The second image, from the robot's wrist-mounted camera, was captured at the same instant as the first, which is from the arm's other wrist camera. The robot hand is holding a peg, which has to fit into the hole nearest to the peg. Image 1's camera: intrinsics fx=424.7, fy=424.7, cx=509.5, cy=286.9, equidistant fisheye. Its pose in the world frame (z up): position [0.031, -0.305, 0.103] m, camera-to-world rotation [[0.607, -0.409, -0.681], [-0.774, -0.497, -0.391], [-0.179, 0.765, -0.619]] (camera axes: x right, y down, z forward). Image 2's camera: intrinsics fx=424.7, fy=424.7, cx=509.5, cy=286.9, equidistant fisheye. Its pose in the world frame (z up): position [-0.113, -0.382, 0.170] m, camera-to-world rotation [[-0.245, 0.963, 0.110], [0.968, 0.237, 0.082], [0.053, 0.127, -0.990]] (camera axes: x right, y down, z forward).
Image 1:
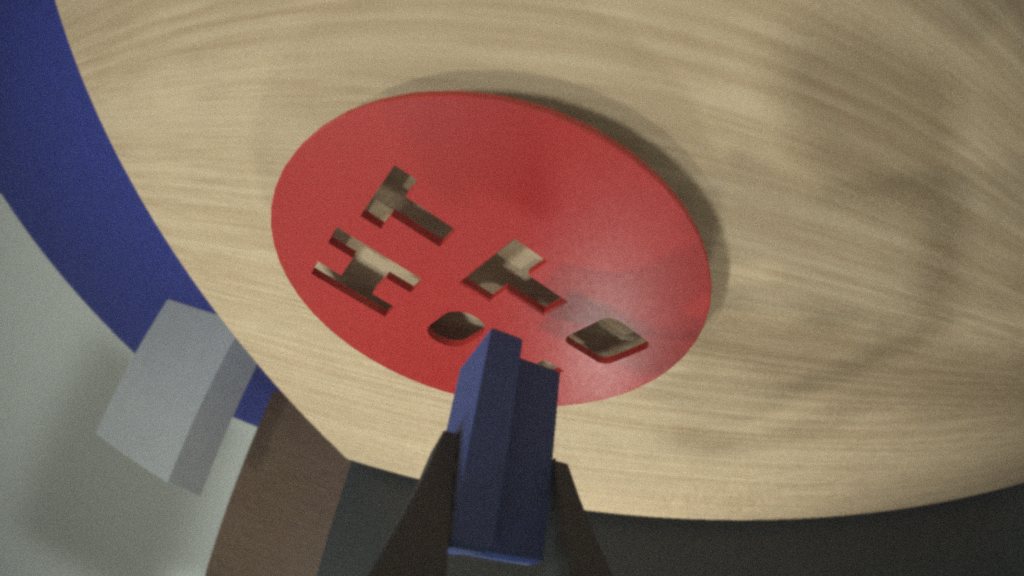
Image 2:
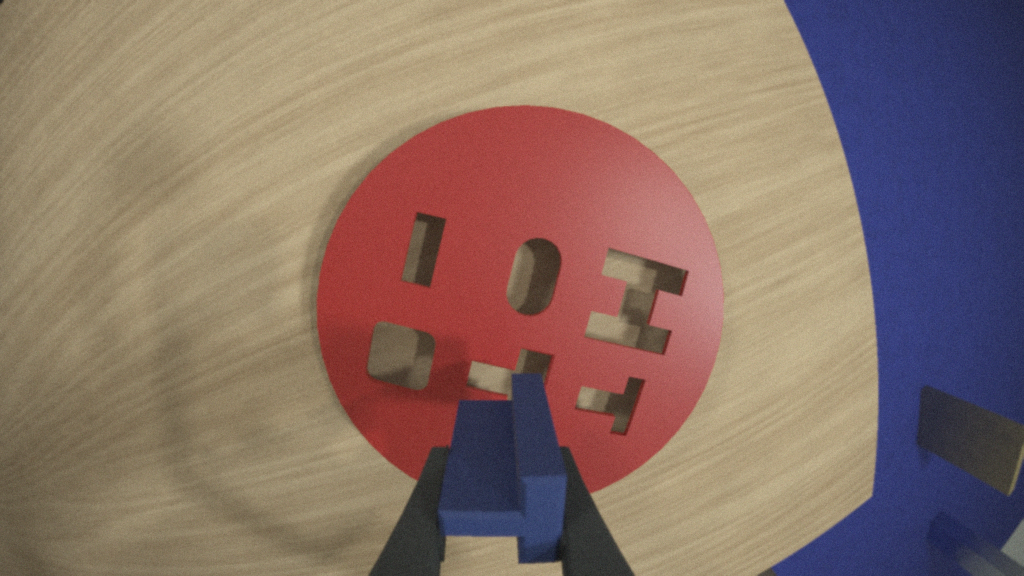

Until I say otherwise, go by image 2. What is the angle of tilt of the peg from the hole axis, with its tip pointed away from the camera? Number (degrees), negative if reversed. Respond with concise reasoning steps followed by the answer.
If it were straight, the peg would be seen about 24° from end-on
It's seen about 27° from end-on
Its tail end leans 27 - 24 = 3° away from the camera, so its tip points towards the camera
=> -3

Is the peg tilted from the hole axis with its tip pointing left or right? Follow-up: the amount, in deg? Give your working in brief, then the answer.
Tip at (499, 408)
50 mm back along its center line: (500, 509)
If it were straight, that would be at (507, 499)
The difference has a component of 7.4 px left
At about 4.62 px/mm, that's 7.4 / 4.62 = 1.6 mm
Its tail end leans asin(1.6 / 50) = 2° that way, so its tip points right
=> right, 2°

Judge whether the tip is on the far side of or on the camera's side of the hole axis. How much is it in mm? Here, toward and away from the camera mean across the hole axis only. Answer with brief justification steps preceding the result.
Image 2: tip at (499, 408), hole at (506, 383)
Image 1: tip at (515, 361), hole at (521, 286)
Let g be the gap along the axis, d the offset away from image 2's camera, and s the offset to the right in image 2
s ≈ -3.3 mm
In image 2 it looks 8.0 mm out along the axis: 0.35 g + 0.94 d + 0.03 s = 8.0
In image 1 it looks 21.7 mm out along the axis: 0.78 g - 0.61 d - 0.13 s = 21.7
Solving: g = 26.3 mm, d = -1.2 mm
=> camera's side, 1.2 mm

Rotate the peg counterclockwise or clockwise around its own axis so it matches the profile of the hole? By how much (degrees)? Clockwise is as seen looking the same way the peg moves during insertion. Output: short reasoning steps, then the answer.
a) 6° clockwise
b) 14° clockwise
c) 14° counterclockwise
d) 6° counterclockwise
Across its tip, its midline runs from (463, 408) to (535, 408)
Matched to the hole, that would run from (464, 400) to (534, 416)
So it's rolled about 14° counterclockwise
=> b

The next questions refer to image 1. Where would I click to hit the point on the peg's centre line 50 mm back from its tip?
(489, 532)

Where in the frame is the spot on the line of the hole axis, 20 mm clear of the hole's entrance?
(510, 338)

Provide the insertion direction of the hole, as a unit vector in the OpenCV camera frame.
[0.18, -0.76, 0.62]

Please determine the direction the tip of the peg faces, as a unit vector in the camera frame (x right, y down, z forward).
[0.13, -0.74, 0.66]

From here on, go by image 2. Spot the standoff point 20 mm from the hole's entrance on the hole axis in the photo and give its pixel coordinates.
(509, 403)

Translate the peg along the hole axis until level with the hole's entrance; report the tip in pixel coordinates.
(497, 381)

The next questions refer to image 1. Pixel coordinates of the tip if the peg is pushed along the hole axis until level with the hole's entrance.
(529, 292)

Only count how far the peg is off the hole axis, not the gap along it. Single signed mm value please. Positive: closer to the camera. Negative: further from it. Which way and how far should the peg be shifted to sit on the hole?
1.9

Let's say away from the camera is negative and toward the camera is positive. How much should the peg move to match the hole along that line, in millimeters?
+1.9 mm
